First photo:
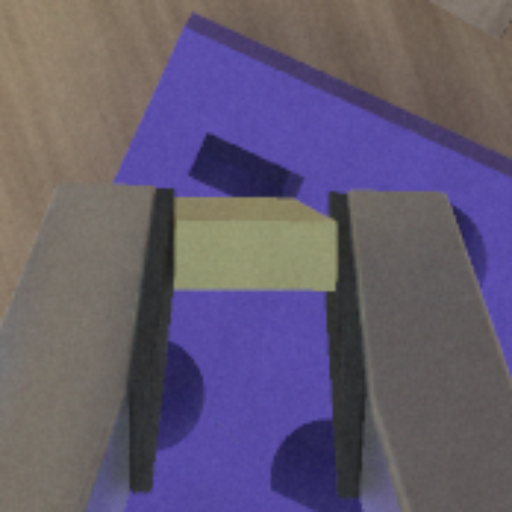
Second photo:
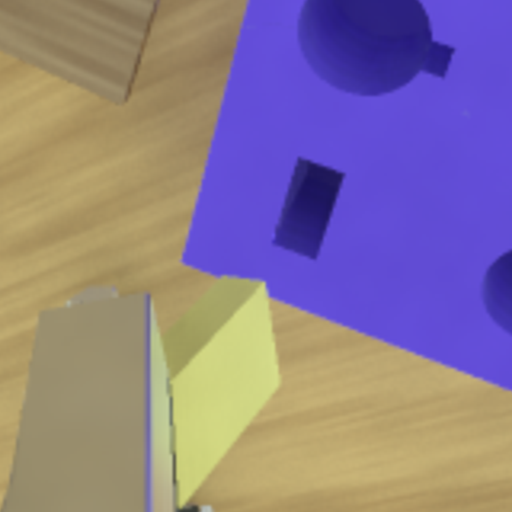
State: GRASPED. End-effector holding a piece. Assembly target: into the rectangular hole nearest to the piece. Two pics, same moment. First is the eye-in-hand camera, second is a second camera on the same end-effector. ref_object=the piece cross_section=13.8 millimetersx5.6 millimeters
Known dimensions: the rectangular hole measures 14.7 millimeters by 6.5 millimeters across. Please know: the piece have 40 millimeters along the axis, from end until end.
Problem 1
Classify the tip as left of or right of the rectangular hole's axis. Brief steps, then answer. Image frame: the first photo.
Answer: Tip at [233, 222], rectangular hole at [246, 176]
Gap along the axis ≈ 26.2 mm
Pushed straight in, it lands at [237, 172]
Its miss has a component of 9.1 px left
Scale that way ≈ 7.3 px/mm
Offset = 9.1 / 7.3 = 1.2 mm
=> Left
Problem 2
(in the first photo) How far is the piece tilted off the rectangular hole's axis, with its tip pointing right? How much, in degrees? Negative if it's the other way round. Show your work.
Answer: Tip at [233, 222]
30 mm back along its center line: [249, 245]
If it were straight, that would be at [227, 306]
The difference has a component of 21.9 px right
At about 10.83 px/mm, that's 21.9 / 10.83 = 2.0 mm
Its rear end leans asin(2.0 / 30) = 4° that way, so its tip points left
=> -4
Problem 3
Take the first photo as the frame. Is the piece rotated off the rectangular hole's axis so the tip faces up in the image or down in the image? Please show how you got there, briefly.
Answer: Tip at [233, 222]
30 mm back along its center line: [249, 245]
If it were straight, that would be at [227, 306]
The difference has a component of 59.9 px up in the image
At about 11.02 px/mm, that's 59.9 / 11.02 = 5.4 mm
Its rear end leans asin(5.4 / 30) = 10° that way, so its tip points down in the image
=> Down
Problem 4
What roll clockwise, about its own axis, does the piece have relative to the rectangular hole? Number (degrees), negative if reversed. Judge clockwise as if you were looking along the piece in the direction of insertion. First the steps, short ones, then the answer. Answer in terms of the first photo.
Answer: Across its tip, its midline runs from [174, 221] to [292, 223]
Matched to the rectangular hole, that would run from [179, 197] to [287, 247]
So it's rolled about 23° counterclockwise
=> -23
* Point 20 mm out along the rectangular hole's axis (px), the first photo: [244, 213]
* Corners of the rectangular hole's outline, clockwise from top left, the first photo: [207, 132], [305, 177], [285, 221], [187, 175]
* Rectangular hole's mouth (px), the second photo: [307, 209]
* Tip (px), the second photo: [251, 330]
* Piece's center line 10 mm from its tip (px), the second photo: [210, 375]
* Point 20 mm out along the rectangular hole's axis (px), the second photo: [268, 291]
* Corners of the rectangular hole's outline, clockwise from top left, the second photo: [298, 156], [345, 173], [315, 260], [271, 243]
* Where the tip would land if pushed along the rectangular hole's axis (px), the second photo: [304, 217]
